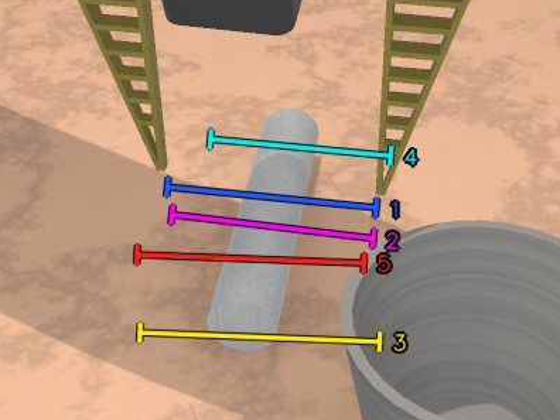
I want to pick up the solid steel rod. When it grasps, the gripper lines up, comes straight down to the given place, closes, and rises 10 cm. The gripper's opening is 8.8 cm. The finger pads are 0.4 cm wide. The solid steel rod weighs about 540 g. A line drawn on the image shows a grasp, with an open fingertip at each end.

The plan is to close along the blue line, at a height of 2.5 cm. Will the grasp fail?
Yes
